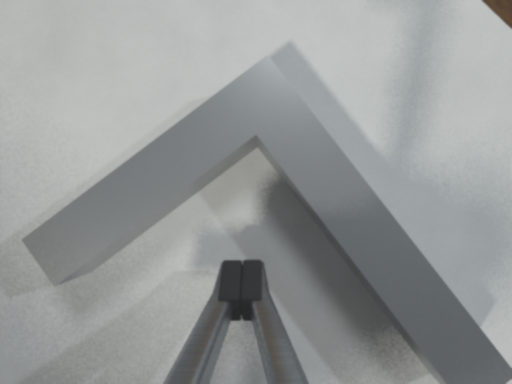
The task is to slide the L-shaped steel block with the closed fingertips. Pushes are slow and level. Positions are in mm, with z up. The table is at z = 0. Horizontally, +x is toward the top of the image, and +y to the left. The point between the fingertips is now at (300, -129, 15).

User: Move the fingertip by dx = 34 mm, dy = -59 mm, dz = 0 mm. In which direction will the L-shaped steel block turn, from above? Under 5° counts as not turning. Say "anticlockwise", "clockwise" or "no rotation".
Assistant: anticlockwise

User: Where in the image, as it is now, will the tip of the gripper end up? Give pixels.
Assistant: (376, 193)
